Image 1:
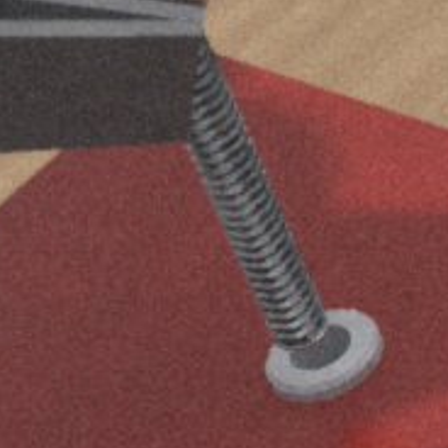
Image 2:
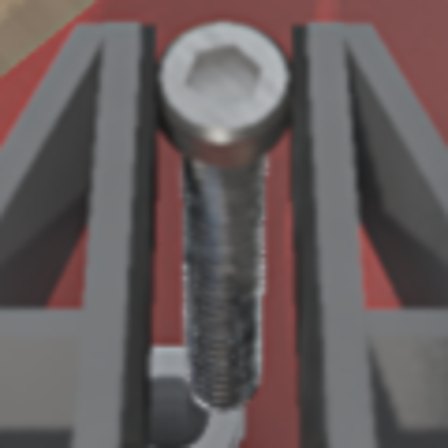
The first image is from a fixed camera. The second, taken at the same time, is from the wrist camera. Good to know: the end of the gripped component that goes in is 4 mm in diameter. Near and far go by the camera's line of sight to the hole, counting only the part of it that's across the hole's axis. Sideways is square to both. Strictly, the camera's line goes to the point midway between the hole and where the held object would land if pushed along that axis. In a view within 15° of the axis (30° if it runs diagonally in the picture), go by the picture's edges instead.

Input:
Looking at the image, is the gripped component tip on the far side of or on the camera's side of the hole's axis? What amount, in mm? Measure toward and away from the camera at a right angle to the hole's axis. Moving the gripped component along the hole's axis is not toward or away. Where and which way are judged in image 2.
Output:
0 mm
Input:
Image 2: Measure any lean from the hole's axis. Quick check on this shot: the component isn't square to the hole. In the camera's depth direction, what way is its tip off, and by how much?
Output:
Toward the camera, 2.1°
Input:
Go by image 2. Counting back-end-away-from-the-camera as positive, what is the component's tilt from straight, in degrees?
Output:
2.1 degrees
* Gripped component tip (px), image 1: [302, 332]
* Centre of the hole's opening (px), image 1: [320, 347]
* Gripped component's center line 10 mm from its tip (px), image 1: [252, 219]
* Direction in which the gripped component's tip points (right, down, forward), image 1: [0.23, 0.73, 0.64]
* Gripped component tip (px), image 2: [222, 379]
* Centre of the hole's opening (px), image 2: [168, 413]
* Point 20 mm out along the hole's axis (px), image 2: [162, 241]
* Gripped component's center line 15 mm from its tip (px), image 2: [223, 238]
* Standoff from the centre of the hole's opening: 4 mm
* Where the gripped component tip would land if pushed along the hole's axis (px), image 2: [222, 410]
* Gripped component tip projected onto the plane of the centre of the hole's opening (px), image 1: [323, 374]
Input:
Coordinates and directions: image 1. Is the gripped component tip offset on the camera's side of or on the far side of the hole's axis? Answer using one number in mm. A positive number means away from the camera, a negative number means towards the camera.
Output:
-3
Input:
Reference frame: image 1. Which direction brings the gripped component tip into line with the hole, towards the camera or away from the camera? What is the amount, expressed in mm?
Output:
3 mm away
